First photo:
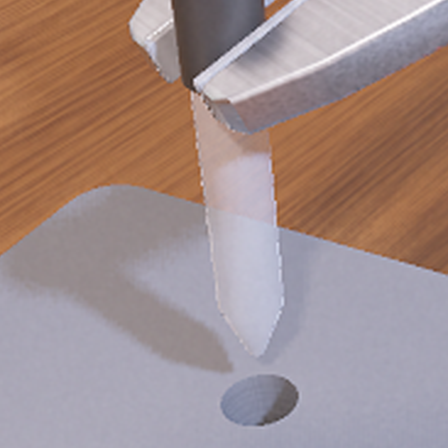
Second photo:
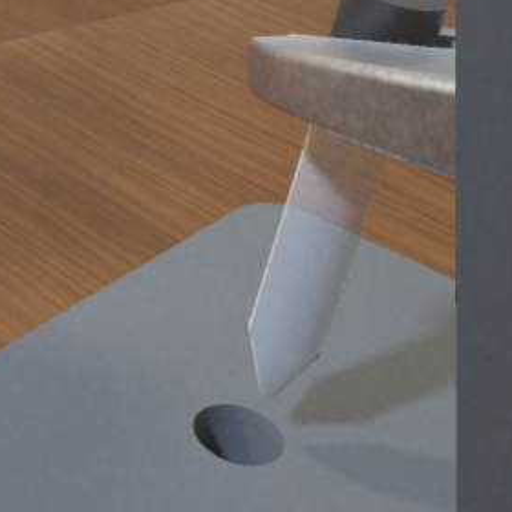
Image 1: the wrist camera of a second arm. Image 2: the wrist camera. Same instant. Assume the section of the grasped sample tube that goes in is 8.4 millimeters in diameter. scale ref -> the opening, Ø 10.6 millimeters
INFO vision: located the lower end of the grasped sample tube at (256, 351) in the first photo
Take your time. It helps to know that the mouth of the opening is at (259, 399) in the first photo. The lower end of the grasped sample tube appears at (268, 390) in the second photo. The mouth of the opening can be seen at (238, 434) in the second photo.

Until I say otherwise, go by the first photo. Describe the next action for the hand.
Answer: Tilt the grasped sample tube's top 5° left and 2° to the near side, pivoting on its tip. Shift the grasped sample tube 1.0 mm left and 1.9 mm to the near side. Then push it straight in.
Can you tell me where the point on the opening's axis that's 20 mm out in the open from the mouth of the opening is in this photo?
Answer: (233, 280)
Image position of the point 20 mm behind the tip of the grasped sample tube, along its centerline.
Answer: (241, 219)
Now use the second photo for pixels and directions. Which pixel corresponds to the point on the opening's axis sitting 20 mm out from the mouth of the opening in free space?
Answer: (273, 282)
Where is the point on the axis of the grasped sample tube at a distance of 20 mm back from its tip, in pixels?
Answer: (316, 242)
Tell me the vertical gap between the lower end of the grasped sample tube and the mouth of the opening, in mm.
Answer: 6.8
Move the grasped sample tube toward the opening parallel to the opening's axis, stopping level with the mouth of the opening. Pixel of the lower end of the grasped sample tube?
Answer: (256, 440)
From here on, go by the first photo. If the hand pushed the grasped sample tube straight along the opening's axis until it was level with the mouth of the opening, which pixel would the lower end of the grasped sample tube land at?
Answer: (264, 389)
